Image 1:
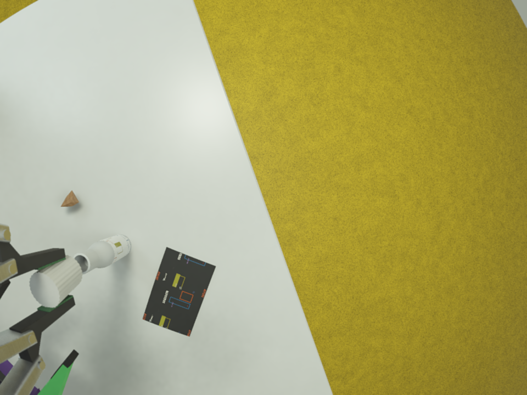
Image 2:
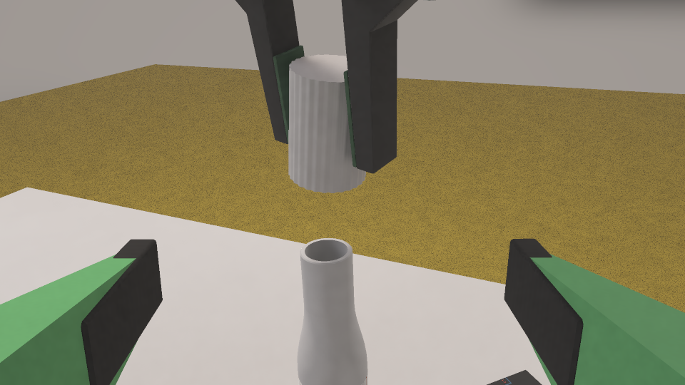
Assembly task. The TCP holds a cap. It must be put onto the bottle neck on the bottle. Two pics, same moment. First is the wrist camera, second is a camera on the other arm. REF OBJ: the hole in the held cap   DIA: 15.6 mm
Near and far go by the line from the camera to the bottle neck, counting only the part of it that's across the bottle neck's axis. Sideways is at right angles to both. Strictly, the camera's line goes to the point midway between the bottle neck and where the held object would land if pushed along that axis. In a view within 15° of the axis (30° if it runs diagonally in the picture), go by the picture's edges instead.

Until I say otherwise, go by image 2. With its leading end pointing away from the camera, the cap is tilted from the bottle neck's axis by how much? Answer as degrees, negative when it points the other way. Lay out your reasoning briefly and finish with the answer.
If it were straight, the cap would be seen about 69° from end-on
It's seen about 61° from end-on
Its rear end leans 69 - 61 = 8° toward the camera, so its leading end points away from the camera
=> 8
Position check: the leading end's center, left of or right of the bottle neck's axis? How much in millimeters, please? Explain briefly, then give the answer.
Leading end at [327, 173], bottle neck at [326, 250]
Gap along the axis ≈ 23.0 mm
Pushed straight on, it lands at [330, 247]
Its miss has a component of 4.9 px right
Scale that way ≈ 3.47 px/mm
Offset = 4.9 / 3.47 = 1.4 mm
=> 1.4 mm right
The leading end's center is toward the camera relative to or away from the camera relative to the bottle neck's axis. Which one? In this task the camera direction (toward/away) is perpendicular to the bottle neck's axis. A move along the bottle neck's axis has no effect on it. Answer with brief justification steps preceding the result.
Image 2: leading end at [327, 173], bottle neck at [326, 250]
Image 1: leading end at [68, 270], bottle neck at [80, 263]
Let g be the gap along the axis, d the offset away from image 2's camera, and s the offset to the right in image 2
s ≈ 1.4 mm
In image 2 it looks 20.8 mm out along the axis: 0.87 g + 0.49 d = 20.8
In image 1 it looks 9.5 mm out along the axis: 0.49 g - 0.79 d - 0.36 s = 9.5
Solving: g = 23.0 mm, d = 1.6 mm
=> Away
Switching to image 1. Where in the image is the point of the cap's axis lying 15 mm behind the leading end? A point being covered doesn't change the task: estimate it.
[56, 280]
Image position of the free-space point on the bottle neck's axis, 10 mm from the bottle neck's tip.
[74, 266]
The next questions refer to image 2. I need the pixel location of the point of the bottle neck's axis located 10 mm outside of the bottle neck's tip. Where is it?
[324, 218]
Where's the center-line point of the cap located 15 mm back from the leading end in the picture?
[329, 122]
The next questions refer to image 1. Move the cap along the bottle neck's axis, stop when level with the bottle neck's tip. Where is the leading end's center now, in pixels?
[83, 263]
